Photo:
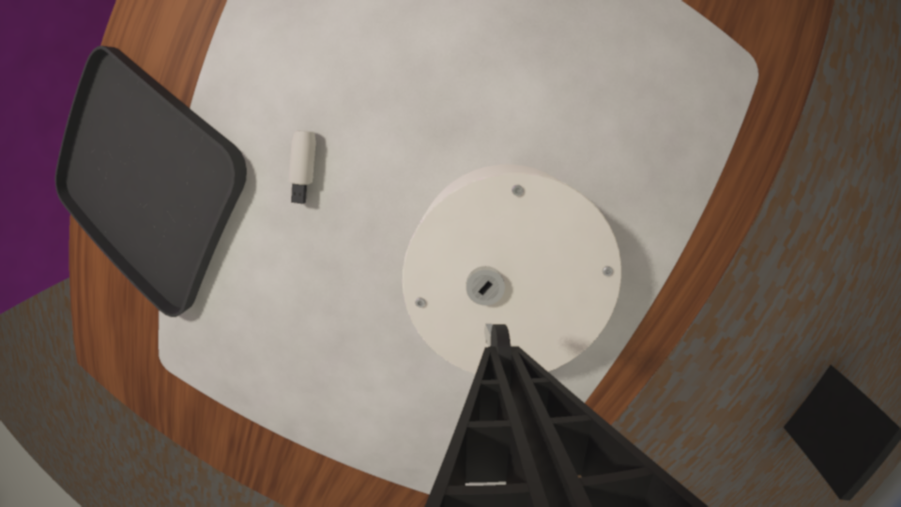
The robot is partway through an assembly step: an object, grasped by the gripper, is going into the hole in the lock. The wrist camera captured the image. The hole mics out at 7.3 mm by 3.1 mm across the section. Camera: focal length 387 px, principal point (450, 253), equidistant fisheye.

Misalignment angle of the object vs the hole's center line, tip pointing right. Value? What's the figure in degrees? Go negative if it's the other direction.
-5
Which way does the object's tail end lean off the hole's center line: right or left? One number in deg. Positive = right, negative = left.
5
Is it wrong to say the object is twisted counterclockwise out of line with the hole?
No
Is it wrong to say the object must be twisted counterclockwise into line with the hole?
Yes
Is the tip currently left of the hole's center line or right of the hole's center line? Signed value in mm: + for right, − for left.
-0.2
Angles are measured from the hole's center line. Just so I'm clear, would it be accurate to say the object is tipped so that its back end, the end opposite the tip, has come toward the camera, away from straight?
Yes
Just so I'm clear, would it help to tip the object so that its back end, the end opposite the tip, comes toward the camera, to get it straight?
No
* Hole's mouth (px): (485, 288)
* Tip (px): (487, 330)
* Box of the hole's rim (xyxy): [477, 280, 493, 295]
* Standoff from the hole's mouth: 39.8 mm
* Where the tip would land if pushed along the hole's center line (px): (485, 288)
